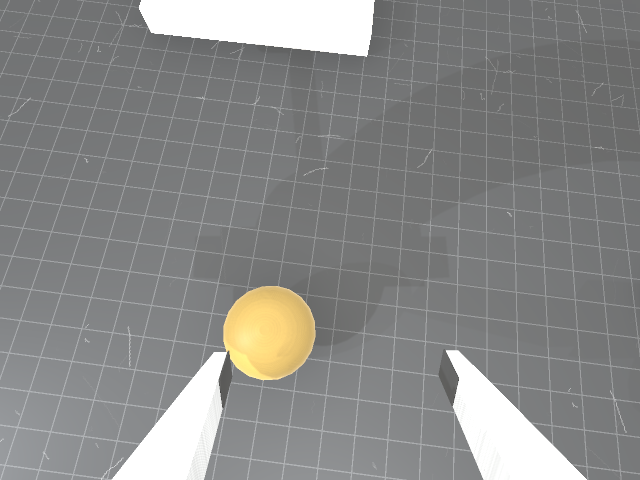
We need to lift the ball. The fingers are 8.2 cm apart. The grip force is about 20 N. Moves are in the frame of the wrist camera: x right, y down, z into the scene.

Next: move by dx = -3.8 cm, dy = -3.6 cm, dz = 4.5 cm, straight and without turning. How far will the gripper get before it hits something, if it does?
All the way

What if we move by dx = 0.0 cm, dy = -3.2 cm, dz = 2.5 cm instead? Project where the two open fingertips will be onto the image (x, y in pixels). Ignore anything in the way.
(244, 274) and (422, 274)

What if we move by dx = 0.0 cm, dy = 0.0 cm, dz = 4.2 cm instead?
(251, 335) and (413, 334)

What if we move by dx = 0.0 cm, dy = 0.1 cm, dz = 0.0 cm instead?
(230, 365) and (440, 363)

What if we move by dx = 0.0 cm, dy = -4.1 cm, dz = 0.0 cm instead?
(230, 257) and (440, 257)

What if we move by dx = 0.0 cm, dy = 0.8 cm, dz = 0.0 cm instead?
(230, 383) and (440, 381)

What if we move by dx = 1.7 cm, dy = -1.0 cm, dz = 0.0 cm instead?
(275, 339) and (484, 337)

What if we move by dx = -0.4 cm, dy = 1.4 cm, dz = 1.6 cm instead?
(231, 383) and (419, 382)
